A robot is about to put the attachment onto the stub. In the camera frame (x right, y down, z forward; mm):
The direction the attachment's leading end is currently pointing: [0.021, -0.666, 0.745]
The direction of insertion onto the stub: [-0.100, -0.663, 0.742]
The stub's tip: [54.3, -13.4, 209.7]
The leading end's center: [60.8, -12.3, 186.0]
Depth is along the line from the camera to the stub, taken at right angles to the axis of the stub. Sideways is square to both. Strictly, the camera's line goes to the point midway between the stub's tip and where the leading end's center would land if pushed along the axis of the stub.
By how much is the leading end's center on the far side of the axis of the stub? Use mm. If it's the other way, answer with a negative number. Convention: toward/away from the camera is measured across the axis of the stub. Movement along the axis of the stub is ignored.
-10.5

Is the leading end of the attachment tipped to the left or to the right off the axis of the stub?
right

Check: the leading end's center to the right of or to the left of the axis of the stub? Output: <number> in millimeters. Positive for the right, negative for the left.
11.5
